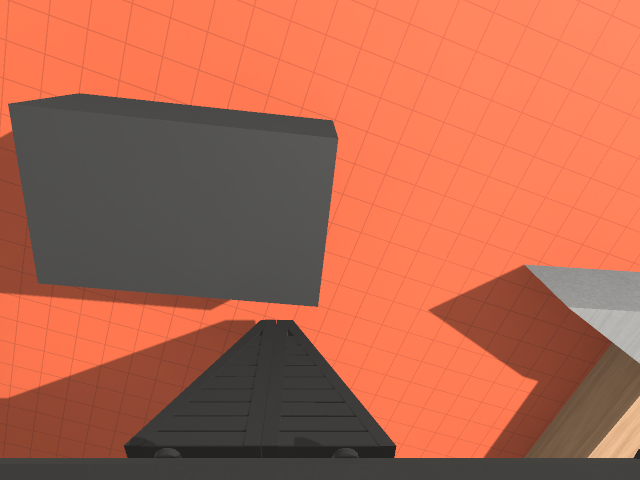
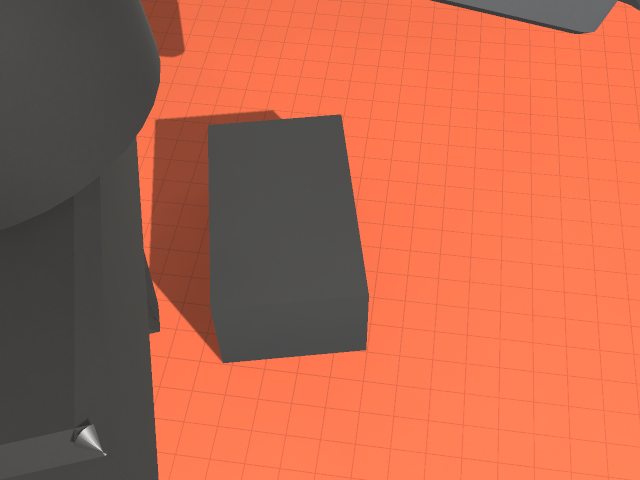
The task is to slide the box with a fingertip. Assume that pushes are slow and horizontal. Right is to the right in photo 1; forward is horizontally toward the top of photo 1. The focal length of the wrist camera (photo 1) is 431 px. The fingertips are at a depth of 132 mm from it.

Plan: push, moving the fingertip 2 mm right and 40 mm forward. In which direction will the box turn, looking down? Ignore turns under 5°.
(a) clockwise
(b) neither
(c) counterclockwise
c

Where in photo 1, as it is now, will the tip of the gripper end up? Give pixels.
(281, 220)

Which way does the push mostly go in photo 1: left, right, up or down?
up

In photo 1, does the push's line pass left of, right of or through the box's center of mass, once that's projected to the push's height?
Right of it
